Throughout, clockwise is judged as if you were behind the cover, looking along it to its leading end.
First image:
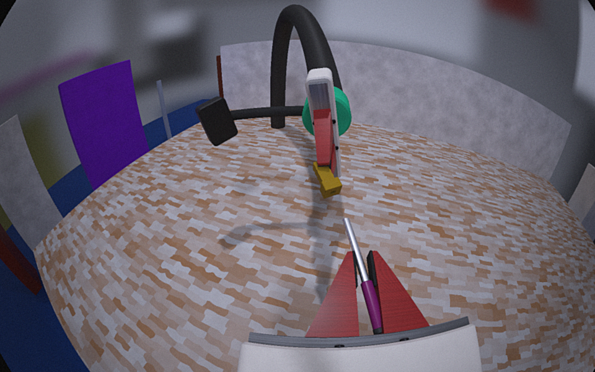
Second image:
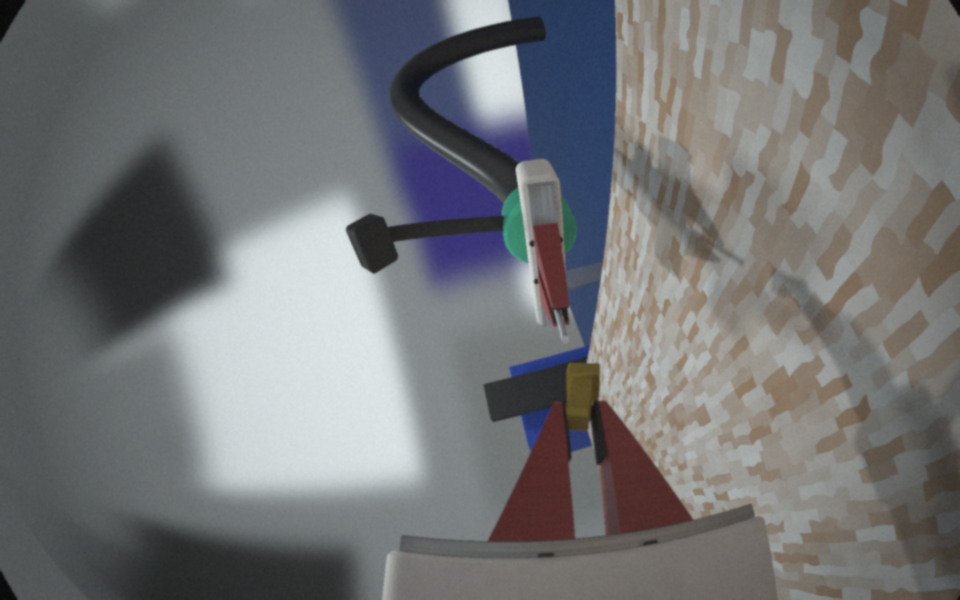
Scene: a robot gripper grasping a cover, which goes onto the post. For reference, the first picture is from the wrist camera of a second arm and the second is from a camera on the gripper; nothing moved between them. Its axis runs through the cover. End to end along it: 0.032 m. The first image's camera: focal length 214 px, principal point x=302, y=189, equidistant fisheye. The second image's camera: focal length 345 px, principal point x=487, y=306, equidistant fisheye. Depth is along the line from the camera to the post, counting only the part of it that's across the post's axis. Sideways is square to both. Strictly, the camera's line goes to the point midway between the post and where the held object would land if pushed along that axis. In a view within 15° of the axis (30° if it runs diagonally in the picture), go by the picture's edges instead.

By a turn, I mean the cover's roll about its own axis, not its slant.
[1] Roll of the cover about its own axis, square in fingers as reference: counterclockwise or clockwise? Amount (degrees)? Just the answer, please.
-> Counterclockwise, 7°

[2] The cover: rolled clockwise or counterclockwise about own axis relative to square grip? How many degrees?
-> Counterclockwise, 7°
